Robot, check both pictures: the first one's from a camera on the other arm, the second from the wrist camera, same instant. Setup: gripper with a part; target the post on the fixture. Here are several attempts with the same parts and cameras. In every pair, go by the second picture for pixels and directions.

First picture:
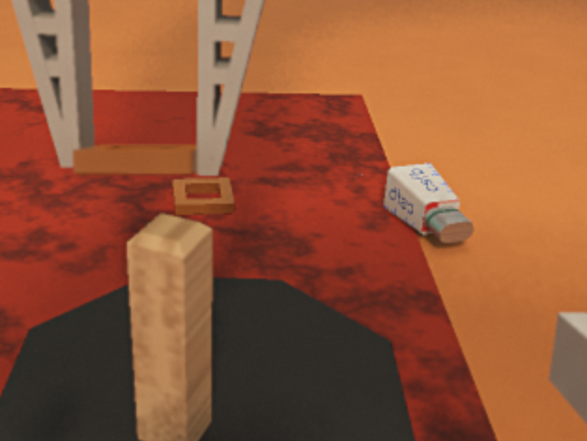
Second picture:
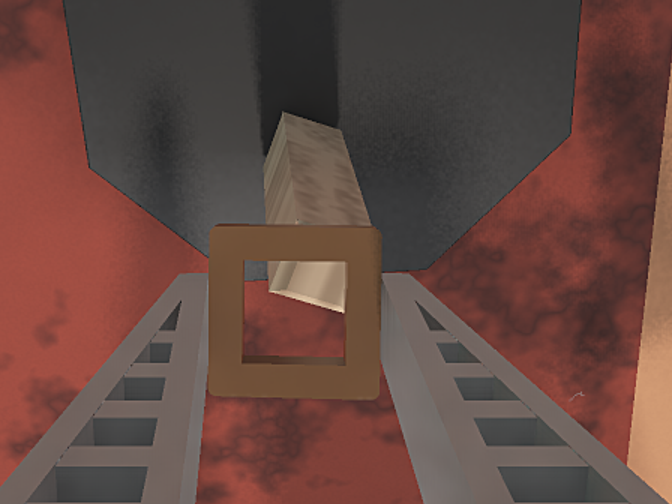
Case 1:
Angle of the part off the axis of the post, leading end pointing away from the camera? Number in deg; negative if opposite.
20

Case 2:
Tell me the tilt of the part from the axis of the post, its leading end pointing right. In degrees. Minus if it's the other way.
0

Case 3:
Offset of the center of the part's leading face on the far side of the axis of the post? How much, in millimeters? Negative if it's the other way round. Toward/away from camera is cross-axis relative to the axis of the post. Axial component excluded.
-2.0

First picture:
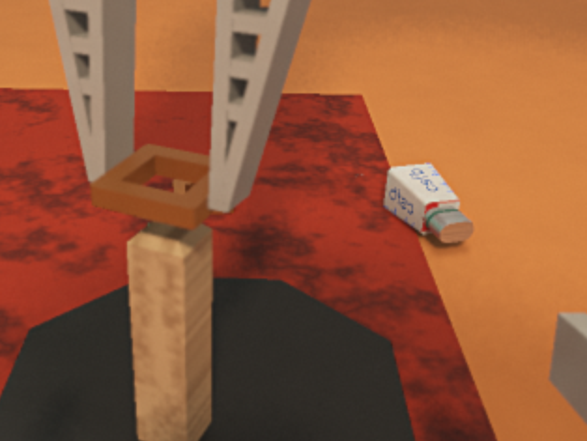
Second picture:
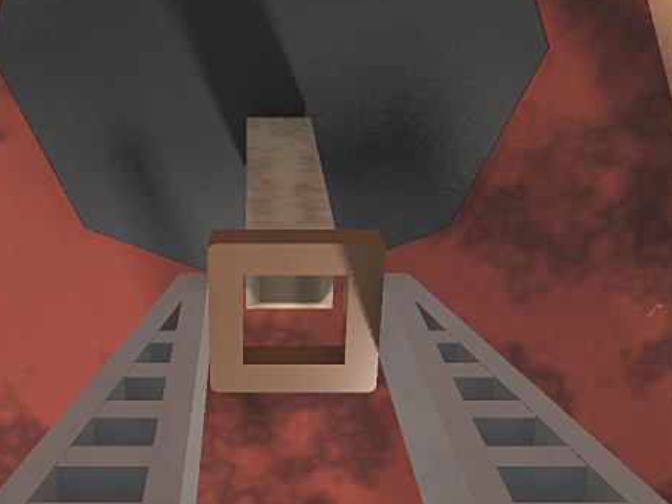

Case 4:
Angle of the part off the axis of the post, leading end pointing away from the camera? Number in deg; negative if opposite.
0

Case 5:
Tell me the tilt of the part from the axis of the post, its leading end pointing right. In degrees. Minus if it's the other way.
0

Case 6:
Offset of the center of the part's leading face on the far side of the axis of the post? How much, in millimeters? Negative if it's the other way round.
0.0
